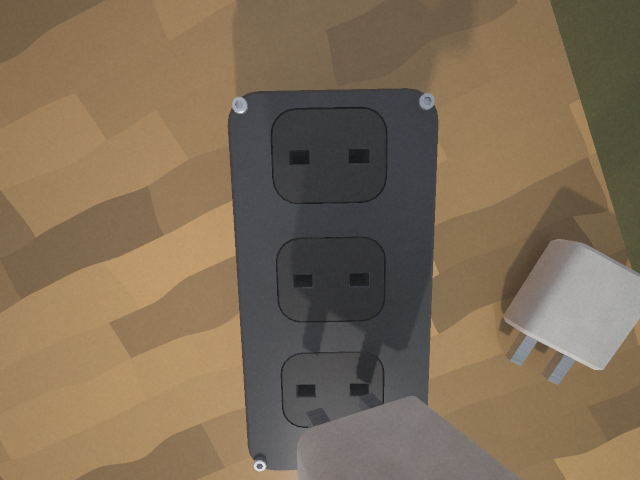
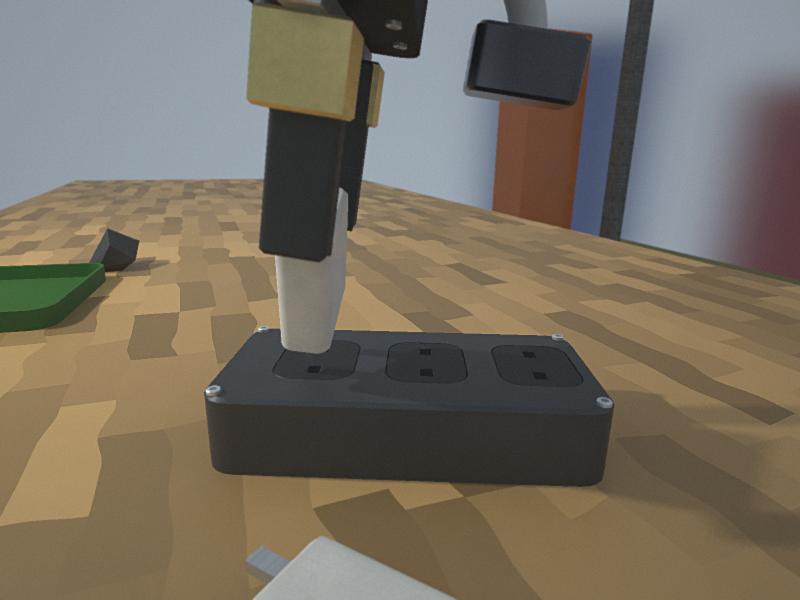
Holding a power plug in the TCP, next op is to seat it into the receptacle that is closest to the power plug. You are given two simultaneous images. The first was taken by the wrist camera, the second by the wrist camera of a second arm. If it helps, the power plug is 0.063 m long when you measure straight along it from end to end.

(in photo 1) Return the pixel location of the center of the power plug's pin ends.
(340, 406)
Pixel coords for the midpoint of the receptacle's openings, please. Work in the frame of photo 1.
(332, 390)
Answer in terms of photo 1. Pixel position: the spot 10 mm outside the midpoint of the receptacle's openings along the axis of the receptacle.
(334, 408)
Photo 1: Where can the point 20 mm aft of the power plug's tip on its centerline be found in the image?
(369, 443)
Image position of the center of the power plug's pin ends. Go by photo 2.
(316, 342)
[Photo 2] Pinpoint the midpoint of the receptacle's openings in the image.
(318, 358)
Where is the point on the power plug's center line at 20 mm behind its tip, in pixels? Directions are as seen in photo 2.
(315, 306)
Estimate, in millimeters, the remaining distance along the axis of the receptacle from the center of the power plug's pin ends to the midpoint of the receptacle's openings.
8.5 mm
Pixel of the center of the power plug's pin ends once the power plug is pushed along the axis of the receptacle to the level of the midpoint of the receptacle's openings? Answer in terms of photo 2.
(316, 360)
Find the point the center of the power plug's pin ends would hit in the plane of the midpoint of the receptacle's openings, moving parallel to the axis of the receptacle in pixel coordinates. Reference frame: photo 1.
(338, 391)
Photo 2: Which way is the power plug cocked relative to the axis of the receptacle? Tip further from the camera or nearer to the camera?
Further
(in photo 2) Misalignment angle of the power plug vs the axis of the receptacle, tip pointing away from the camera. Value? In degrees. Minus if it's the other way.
+23
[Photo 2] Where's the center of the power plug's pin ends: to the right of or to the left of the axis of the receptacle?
Left
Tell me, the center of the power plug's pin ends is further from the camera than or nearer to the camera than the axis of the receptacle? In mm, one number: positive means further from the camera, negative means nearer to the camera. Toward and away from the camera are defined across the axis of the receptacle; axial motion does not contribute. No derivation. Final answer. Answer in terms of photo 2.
-2.4
